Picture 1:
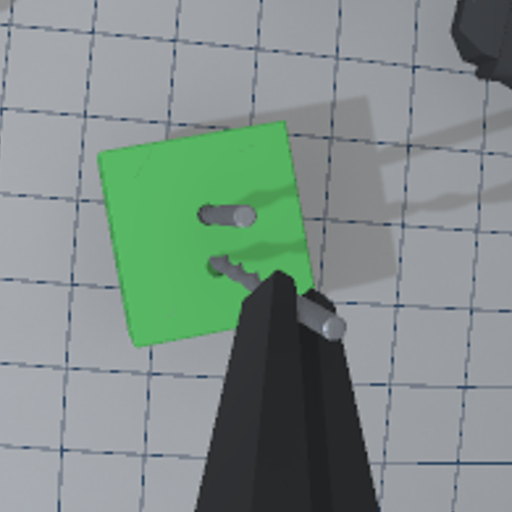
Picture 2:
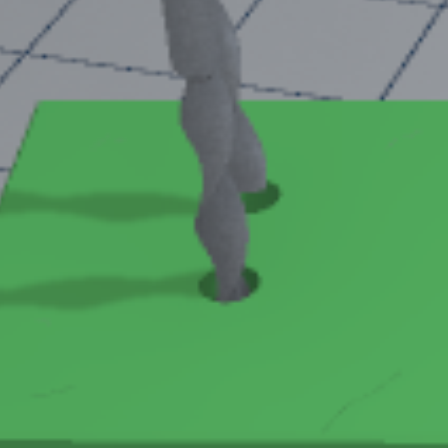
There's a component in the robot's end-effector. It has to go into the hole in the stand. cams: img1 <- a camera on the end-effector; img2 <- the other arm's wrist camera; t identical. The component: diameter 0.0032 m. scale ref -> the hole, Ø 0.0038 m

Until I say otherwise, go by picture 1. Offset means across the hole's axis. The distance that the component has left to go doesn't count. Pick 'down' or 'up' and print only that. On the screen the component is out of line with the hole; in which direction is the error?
up

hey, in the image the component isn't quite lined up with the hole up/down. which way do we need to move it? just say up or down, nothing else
down

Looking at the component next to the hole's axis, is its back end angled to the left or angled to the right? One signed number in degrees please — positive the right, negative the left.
9

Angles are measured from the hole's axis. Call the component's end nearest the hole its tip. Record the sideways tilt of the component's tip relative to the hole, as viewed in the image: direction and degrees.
Left, 9°

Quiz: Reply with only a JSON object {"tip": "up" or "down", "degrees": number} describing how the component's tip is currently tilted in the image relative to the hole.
{"tip": "up", "degrees": 7}

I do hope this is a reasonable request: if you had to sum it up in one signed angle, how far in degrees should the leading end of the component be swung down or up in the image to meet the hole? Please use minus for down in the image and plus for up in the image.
-7°
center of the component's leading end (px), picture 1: [217, 259]
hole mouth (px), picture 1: [217, 266]
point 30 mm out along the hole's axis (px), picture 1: [245, 276]
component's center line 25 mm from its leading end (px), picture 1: [263, 287]
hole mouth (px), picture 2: [251, 196]
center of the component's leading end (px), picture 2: [245, 186]
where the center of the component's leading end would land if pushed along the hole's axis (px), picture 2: [248, 207]
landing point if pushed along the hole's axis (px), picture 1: [215, 259]
